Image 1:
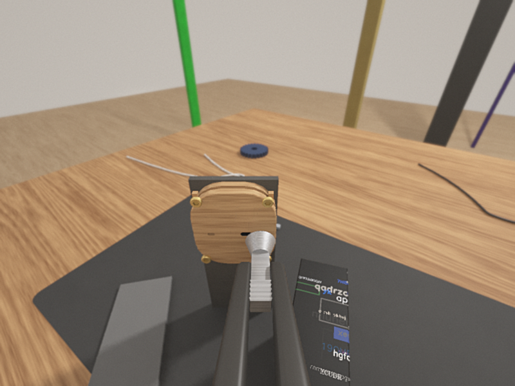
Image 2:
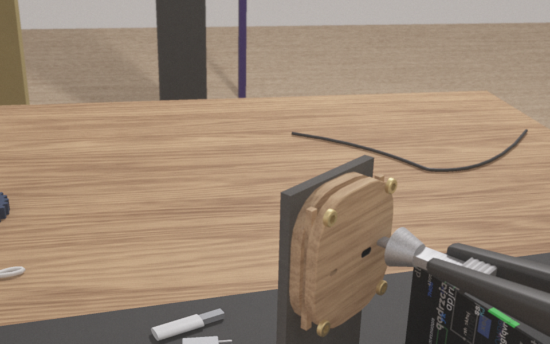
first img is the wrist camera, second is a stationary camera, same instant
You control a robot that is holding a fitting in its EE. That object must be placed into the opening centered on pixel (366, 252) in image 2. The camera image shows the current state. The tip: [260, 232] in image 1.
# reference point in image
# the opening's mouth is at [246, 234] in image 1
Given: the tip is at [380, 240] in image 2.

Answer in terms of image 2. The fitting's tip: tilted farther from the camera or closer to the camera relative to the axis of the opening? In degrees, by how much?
0.0°
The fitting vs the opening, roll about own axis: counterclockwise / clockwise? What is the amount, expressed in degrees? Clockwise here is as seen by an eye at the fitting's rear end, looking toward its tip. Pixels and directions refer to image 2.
0.0°
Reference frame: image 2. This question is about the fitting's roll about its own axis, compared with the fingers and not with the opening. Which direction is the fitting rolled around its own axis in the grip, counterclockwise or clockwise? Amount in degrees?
0.0°
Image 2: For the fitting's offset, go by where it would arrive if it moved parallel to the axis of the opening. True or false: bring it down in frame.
True
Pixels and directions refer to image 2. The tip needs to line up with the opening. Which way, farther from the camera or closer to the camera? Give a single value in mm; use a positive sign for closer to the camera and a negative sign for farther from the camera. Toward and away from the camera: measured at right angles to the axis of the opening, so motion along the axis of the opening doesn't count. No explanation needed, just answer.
6.2
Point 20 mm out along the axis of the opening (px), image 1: [244, 259]
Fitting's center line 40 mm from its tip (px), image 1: [260, 292]
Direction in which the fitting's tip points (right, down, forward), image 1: [0.00, -0.55, 0.84]
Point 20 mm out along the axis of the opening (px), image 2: [409, 270]
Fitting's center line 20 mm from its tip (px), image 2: [424, 257]
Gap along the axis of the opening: 0.9 mm
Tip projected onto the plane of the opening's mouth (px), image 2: [378, 239]
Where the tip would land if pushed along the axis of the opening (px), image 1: [260, 231]
